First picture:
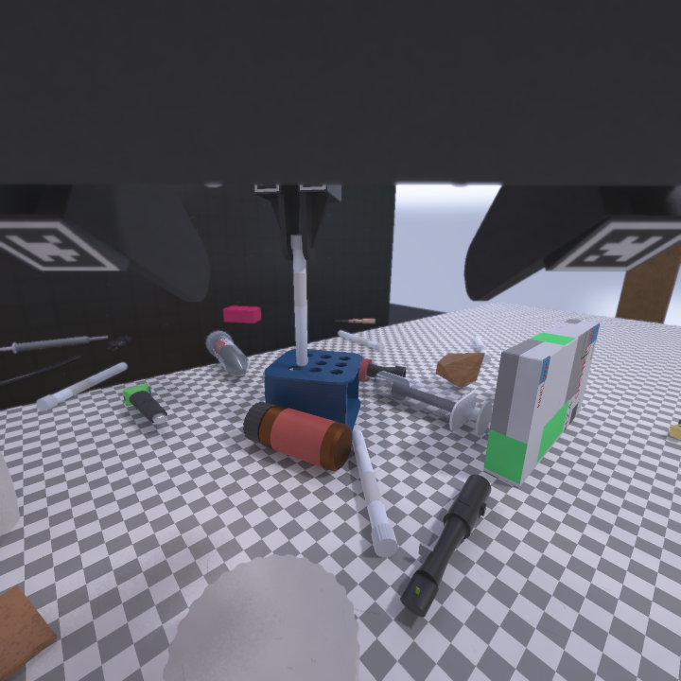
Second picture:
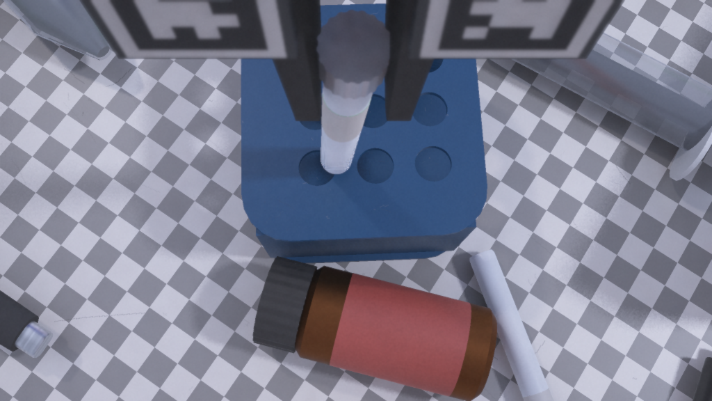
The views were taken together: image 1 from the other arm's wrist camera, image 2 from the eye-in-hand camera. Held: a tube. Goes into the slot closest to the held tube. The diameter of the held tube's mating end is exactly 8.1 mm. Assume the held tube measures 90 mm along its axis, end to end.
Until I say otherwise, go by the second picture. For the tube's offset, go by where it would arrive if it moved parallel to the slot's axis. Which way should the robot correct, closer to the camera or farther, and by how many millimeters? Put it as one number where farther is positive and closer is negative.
-0.9 mm
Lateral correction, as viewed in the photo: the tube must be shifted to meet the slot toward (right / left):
Left
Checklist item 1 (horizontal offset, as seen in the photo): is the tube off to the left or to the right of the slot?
Right
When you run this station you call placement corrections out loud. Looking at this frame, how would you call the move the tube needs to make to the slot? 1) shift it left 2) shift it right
1
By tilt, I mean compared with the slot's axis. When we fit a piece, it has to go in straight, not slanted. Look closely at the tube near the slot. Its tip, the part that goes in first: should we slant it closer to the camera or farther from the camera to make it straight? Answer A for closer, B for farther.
A
